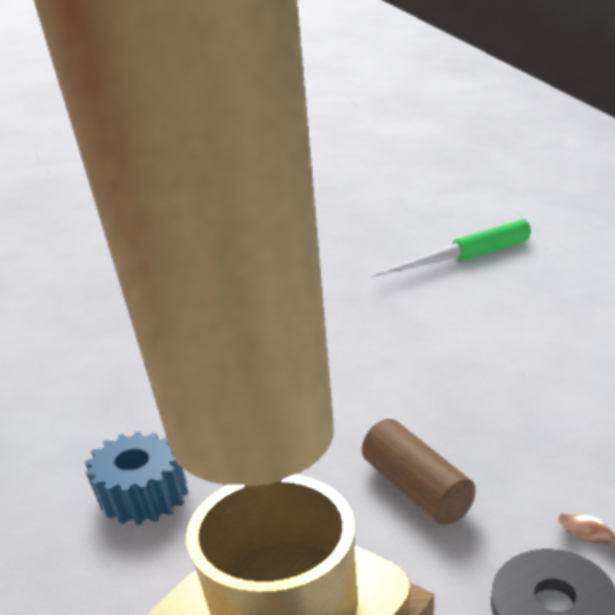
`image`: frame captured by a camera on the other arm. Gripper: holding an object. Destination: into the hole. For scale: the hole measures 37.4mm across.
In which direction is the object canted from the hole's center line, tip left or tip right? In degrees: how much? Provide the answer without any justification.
0°
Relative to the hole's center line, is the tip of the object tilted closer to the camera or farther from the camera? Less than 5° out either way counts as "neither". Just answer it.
neither
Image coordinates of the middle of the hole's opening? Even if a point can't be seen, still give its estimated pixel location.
(271, 528)
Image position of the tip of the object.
(252, 431)
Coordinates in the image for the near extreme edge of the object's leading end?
(262, 484)
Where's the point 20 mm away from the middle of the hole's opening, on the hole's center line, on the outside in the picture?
(259, 467)
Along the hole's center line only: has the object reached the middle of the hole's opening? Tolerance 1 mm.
No
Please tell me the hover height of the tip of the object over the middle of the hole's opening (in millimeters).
31 mm
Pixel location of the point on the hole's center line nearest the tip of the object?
(252, 431)
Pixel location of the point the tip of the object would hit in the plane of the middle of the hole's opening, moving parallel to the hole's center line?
(271, 528)
